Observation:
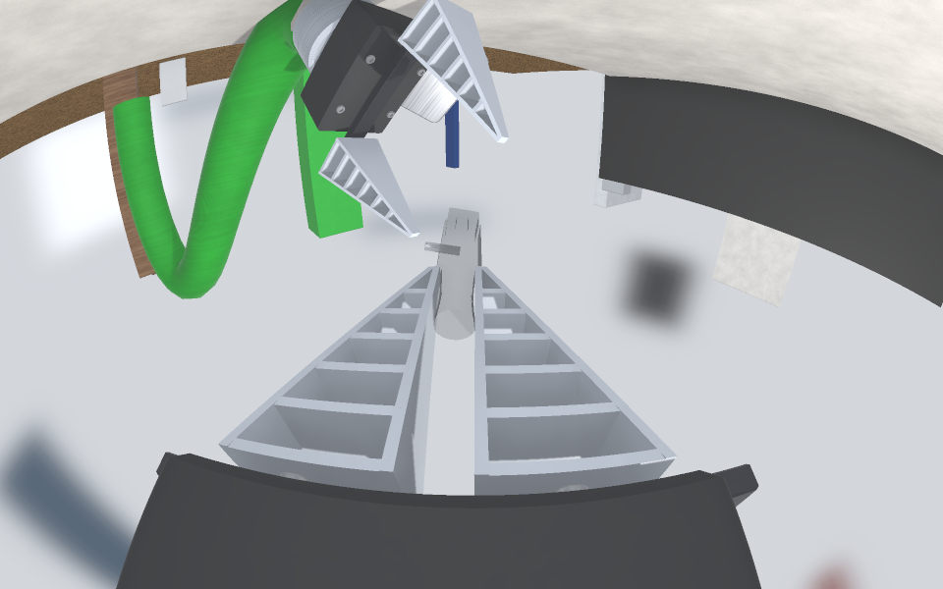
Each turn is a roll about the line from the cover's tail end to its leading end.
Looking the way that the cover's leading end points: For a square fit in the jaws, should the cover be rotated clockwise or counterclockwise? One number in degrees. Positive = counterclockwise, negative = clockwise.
10.3
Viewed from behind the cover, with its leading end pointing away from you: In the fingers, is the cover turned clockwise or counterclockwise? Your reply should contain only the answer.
Clockwise
